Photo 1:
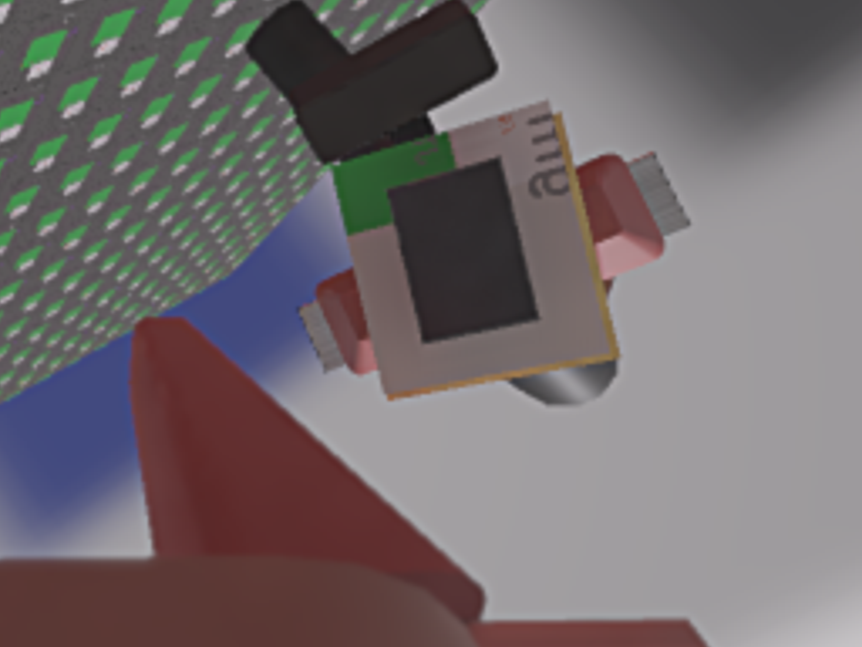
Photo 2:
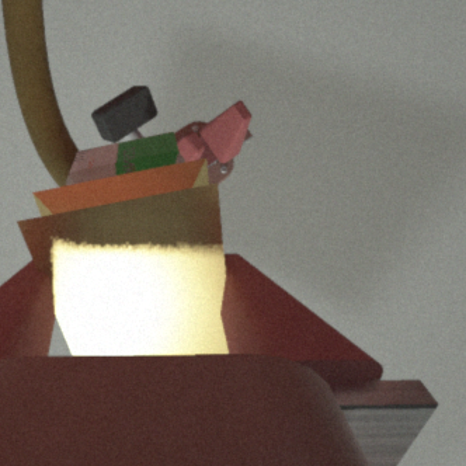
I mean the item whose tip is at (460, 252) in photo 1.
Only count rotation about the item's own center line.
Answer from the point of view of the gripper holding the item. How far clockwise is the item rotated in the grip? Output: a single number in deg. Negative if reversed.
-11
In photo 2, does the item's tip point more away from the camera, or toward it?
away
